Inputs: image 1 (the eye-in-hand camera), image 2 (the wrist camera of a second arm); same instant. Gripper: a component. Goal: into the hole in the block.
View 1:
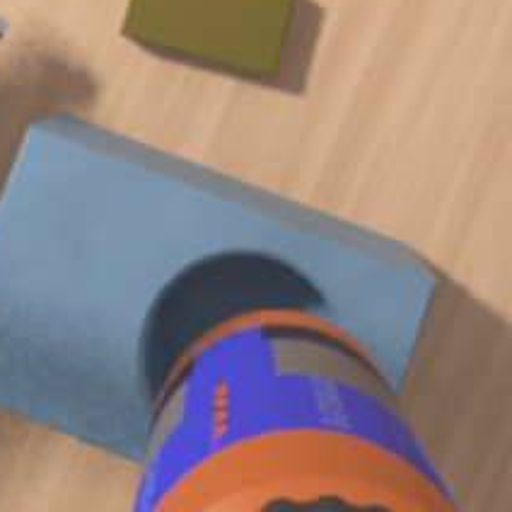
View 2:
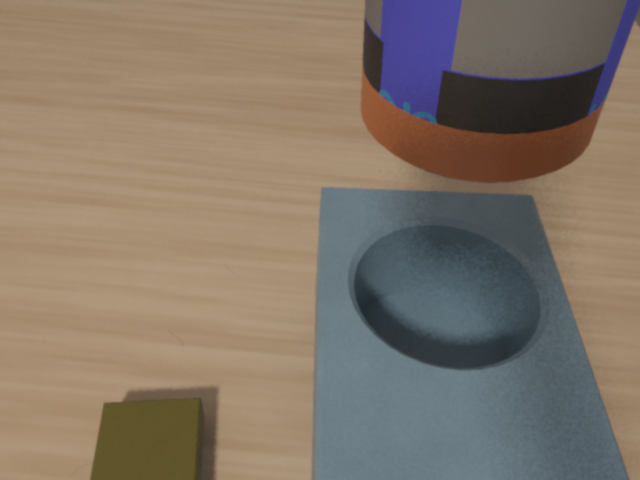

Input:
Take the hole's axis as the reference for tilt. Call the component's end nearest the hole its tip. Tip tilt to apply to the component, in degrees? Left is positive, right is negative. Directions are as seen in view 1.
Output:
-2°

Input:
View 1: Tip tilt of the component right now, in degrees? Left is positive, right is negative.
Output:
+2°

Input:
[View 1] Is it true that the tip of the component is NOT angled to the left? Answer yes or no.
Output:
no

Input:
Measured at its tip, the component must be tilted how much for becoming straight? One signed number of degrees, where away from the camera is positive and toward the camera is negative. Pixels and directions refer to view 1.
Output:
-2°

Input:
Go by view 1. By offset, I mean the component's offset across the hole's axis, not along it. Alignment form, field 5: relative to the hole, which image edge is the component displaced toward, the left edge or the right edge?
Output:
Right edge
